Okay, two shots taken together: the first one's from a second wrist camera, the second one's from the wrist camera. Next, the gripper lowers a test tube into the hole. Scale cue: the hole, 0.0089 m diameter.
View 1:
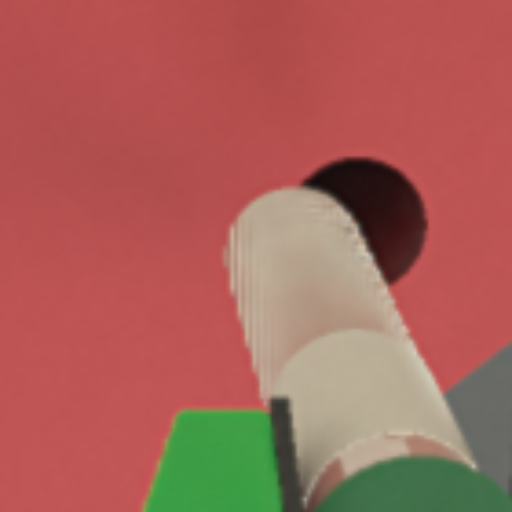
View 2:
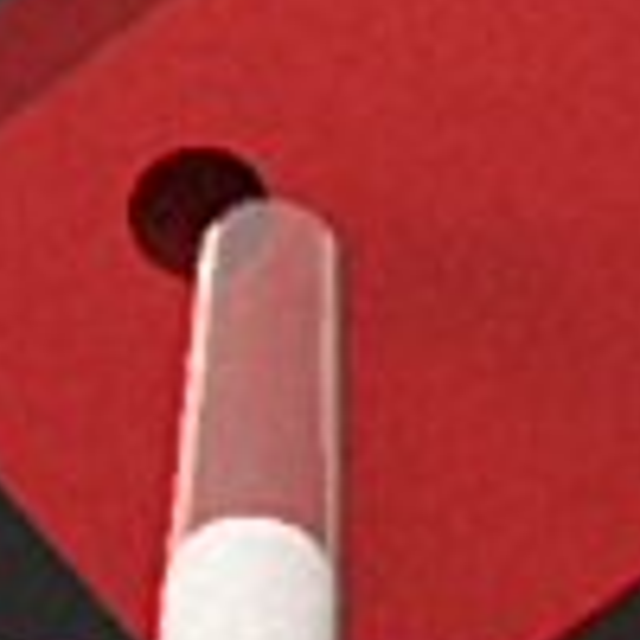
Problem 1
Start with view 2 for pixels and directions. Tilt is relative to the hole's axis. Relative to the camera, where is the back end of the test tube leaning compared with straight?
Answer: Away from the camera
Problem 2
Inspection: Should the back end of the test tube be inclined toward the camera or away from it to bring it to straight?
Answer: The back end should be inclined 3° toward the camera.
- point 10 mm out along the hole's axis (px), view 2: (196, 269)
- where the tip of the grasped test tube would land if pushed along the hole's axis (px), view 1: (286, 223)
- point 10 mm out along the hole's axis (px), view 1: (367, 267)
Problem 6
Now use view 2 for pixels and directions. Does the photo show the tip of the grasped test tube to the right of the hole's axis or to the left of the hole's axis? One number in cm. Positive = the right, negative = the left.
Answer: 0.4
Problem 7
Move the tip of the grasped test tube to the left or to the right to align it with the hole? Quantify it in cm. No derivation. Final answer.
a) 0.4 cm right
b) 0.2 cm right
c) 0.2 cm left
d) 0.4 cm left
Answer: d
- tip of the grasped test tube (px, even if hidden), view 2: (269, 257)
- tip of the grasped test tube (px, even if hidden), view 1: (292, 252)
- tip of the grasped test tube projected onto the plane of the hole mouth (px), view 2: (269, 217)
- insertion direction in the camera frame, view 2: [-0.03, -0.25, 0.97]
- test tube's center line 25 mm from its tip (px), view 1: (326, 341)
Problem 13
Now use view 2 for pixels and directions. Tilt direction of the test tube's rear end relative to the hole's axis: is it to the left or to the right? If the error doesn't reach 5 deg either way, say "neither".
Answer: neither
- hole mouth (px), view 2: (199, 213)
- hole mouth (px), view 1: (356, 226)
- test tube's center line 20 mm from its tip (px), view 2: (260, 403)
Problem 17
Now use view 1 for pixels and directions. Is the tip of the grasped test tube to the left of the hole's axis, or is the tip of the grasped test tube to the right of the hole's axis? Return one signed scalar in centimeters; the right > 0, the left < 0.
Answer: -0.4
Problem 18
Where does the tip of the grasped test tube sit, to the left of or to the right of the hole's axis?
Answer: left
